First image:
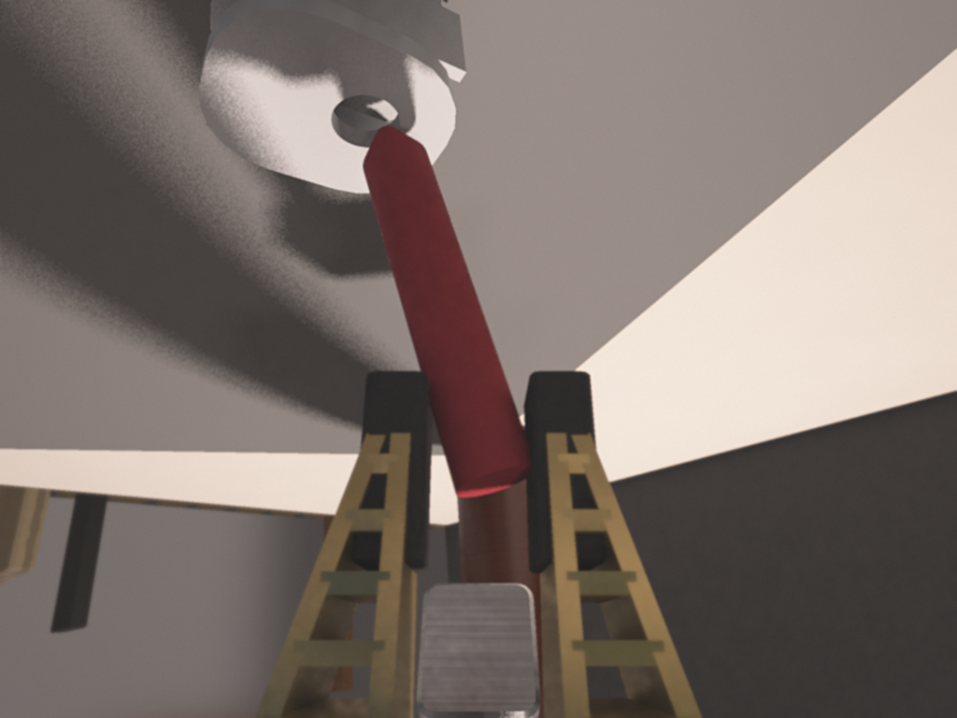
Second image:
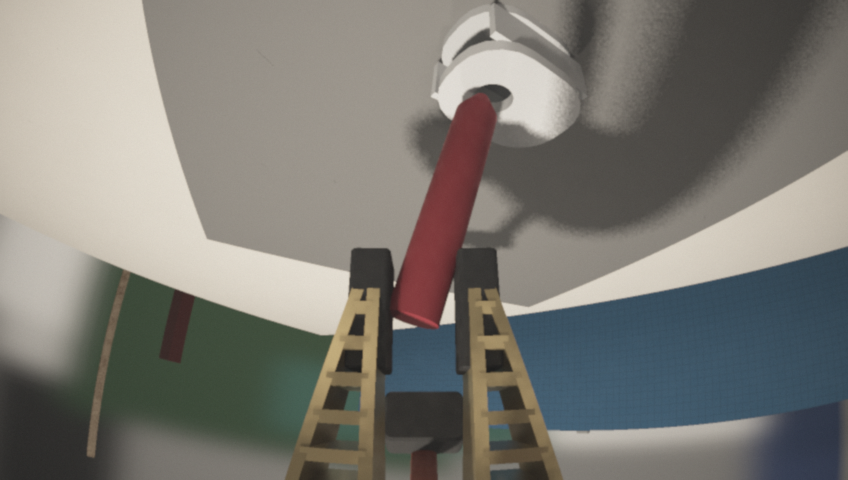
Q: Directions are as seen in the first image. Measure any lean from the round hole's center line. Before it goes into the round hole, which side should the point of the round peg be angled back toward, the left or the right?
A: It should be angled back toward the right.

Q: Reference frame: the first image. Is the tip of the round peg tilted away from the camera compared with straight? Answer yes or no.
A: yes

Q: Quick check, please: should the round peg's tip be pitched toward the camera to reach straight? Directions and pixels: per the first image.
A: Yes

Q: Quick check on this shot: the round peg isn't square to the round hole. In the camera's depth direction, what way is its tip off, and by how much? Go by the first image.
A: Away from the camera, 2°

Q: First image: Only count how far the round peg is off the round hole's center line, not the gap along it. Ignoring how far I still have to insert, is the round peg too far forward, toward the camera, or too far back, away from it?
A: It's too far back.

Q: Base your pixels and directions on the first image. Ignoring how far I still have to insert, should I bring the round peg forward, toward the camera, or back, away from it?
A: I should bring it forward.

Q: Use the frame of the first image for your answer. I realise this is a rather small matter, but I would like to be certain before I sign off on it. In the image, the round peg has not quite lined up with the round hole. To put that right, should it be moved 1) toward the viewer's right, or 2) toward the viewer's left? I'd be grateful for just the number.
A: 2
